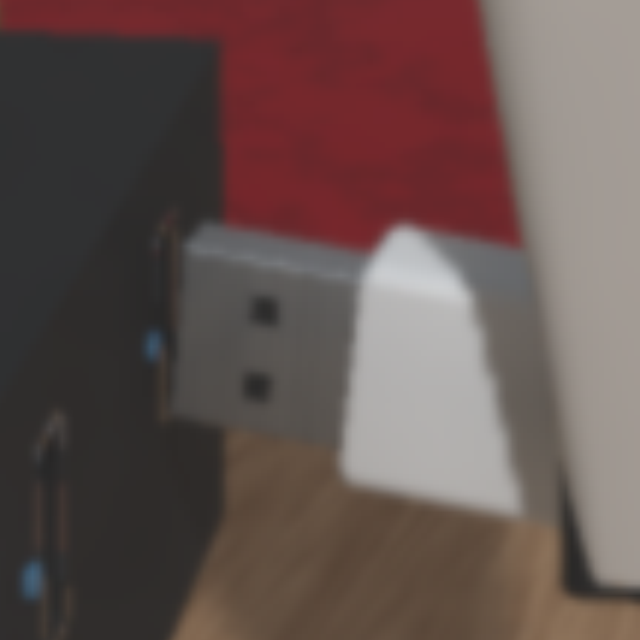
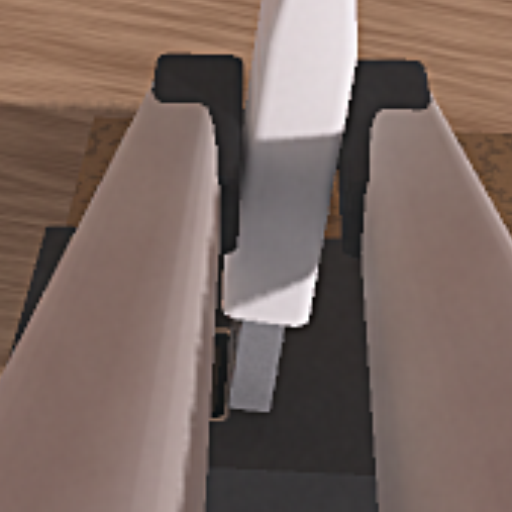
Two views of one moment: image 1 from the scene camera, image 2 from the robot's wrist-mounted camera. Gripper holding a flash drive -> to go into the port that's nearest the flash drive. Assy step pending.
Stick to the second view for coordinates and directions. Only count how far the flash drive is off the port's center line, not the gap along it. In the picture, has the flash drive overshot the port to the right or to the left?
It has overshot to the right.
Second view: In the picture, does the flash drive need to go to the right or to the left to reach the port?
It needs to go to the left.
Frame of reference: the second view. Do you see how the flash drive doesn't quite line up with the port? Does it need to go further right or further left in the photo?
It needs to go further left.
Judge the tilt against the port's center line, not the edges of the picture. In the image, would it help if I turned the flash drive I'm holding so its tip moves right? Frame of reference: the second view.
Yes
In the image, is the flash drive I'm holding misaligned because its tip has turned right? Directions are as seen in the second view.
No
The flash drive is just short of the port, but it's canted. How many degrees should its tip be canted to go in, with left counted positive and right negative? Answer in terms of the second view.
-6.8°
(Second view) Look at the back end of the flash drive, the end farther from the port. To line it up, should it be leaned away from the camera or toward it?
Toward it
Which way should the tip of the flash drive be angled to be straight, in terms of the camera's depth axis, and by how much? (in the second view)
Away from the camera, 5.4°
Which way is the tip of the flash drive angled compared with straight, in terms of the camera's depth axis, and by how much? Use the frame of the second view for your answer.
Toward the camera, 5.4°
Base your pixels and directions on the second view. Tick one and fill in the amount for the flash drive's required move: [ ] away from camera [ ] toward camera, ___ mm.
Away from camera, 2.1 mm
